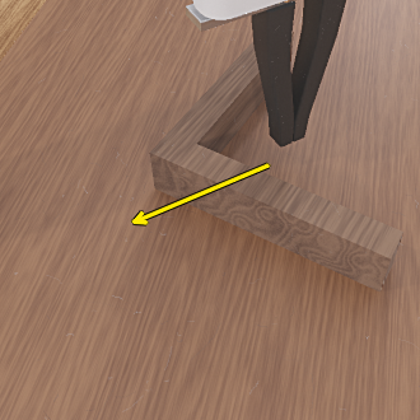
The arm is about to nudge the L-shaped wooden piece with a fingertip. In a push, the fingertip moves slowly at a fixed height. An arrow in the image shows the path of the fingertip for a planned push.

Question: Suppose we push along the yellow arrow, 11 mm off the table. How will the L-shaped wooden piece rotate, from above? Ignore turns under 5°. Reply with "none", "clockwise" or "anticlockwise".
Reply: clockwise
